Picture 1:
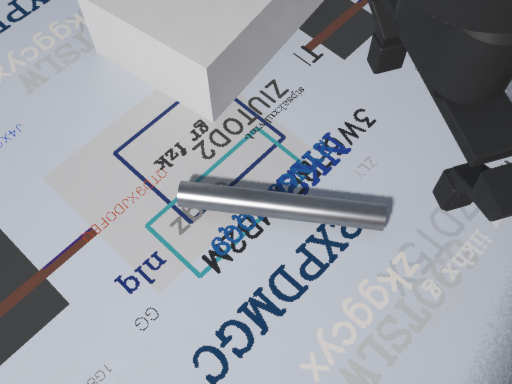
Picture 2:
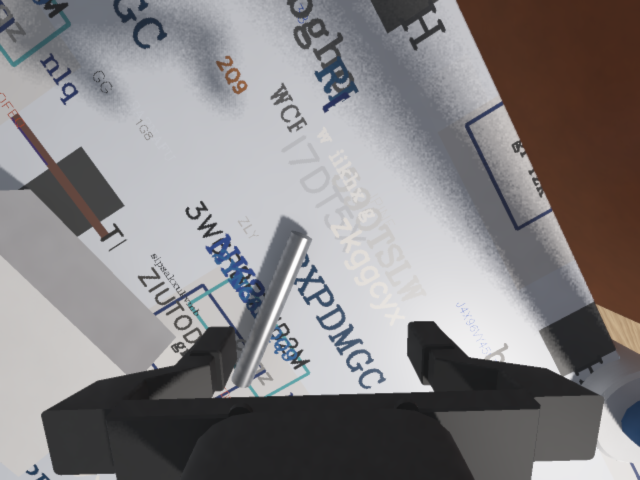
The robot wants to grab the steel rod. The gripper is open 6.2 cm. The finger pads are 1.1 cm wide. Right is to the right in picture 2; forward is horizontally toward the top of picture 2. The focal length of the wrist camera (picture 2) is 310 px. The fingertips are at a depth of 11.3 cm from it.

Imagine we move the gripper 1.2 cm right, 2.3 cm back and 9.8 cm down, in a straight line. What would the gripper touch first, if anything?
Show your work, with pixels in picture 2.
Path of the gripper's tip: (321, 341) to (337, 299)
Height above the table: 13.8 cm to 4.0 cm
Nothing is in the way.
Answer: Nothing
